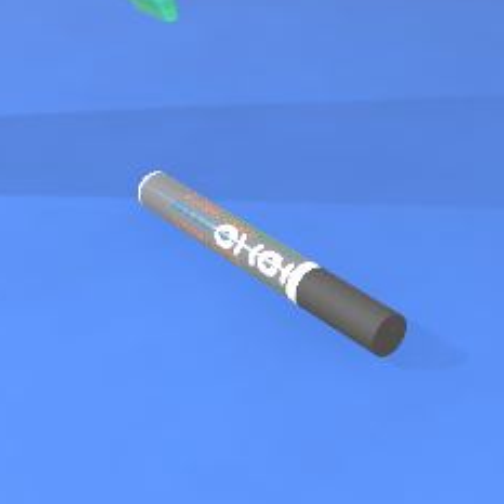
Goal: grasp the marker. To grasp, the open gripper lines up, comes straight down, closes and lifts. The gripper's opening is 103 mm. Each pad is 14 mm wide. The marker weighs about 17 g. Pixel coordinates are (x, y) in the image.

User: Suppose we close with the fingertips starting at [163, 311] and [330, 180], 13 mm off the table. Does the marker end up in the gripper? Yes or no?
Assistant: No
